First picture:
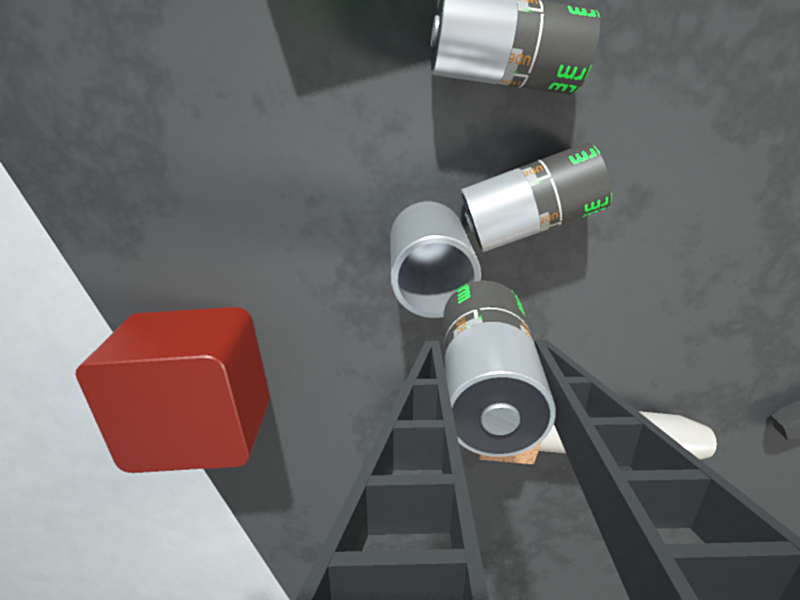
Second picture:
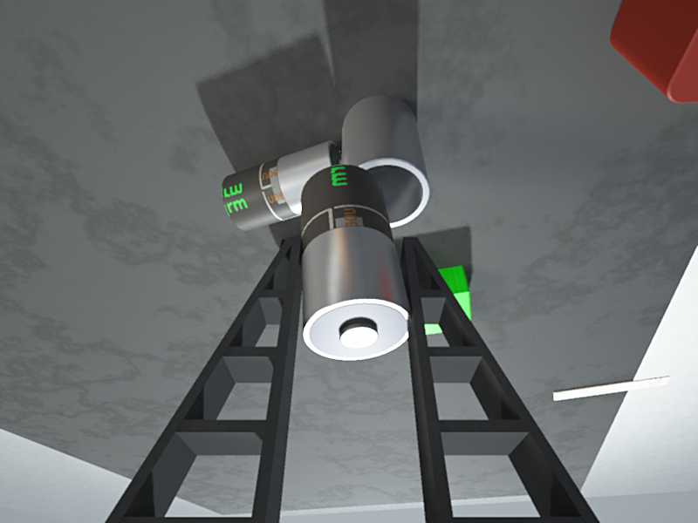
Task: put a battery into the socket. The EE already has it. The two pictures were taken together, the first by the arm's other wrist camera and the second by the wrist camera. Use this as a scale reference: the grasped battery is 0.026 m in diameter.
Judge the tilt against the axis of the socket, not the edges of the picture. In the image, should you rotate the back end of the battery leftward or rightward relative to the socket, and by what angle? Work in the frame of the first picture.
Rightward, 5.3°

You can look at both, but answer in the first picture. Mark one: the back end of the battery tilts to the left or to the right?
left

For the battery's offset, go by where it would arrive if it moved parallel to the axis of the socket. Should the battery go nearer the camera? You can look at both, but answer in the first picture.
Yes

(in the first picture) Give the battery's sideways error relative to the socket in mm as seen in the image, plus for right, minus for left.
+11 mm
